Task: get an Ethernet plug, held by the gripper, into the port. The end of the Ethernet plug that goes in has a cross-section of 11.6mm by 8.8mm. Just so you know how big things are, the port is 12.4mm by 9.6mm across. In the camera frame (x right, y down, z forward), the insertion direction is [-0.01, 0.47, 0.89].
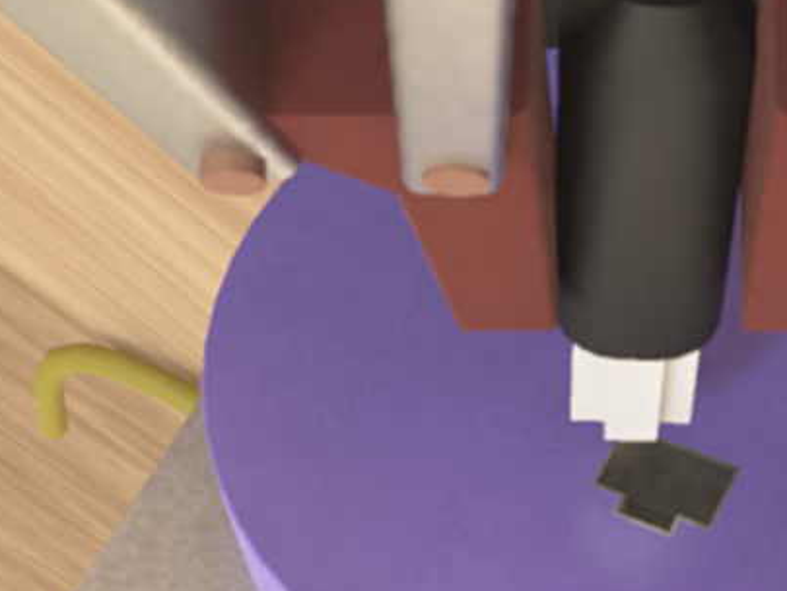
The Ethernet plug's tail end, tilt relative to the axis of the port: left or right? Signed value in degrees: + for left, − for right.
-2
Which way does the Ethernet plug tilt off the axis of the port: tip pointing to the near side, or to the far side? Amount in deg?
near side, 1°
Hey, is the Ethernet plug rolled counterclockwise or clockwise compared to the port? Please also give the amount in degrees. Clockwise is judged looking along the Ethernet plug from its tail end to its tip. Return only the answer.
counterclockwise, 24°
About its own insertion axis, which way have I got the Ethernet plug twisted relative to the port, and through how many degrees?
Counterclockwise, through 24 degrees.
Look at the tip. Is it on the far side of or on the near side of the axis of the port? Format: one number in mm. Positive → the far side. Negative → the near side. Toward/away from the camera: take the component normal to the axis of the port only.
4.6
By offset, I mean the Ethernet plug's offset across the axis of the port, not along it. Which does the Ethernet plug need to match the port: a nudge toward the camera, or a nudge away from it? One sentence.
It needs a nudge toward the camera.
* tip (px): (630, 394)
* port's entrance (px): (666, 476)
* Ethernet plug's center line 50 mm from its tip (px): (659, 32)
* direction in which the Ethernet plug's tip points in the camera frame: [-0.05, 0.48, 0.87]
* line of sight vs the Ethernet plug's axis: 34°
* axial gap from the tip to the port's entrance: 8.1 mm
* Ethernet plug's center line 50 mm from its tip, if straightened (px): (632, 43)
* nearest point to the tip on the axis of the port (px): (667, 434)
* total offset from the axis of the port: 5.9 mm
